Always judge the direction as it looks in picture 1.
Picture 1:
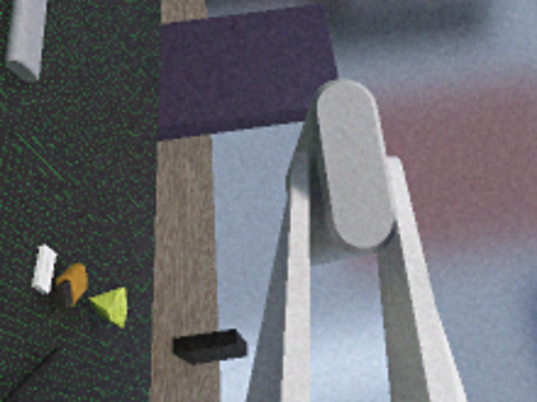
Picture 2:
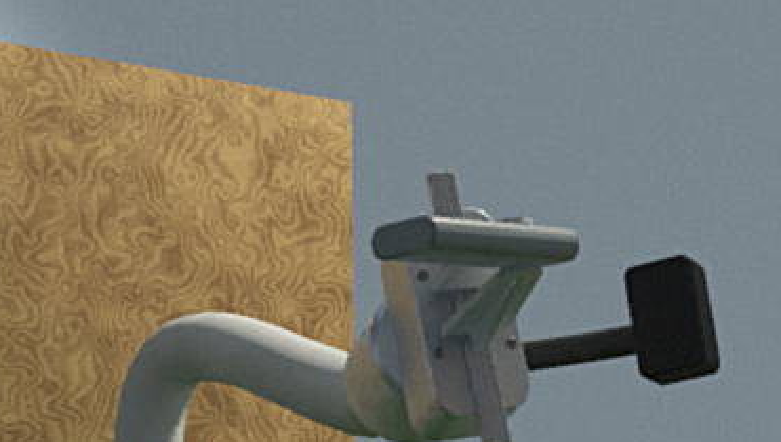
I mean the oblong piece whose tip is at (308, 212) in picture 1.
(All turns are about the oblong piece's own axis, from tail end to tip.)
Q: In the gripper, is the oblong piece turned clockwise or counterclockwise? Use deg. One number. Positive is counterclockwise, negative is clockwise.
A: 10
